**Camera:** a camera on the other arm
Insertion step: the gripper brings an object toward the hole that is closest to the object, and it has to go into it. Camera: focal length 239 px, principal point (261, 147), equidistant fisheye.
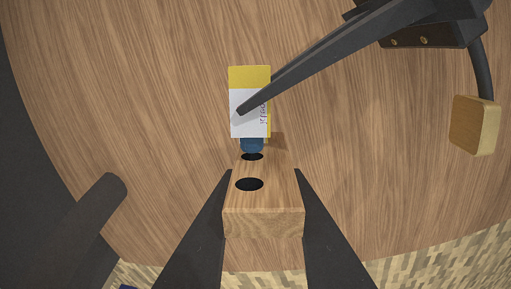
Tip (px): (252, 149)
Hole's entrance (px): (252, 156)
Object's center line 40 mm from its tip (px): (250, 81)
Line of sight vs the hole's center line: 67.5°
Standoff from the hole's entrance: 7.6 mm
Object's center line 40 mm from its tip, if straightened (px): (250, 81)
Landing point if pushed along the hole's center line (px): (252, 161)
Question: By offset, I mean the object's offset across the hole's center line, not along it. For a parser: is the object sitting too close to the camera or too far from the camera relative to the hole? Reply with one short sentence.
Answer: It is too close to the camera.
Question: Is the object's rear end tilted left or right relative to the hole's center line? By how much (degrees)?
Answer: 0.0°
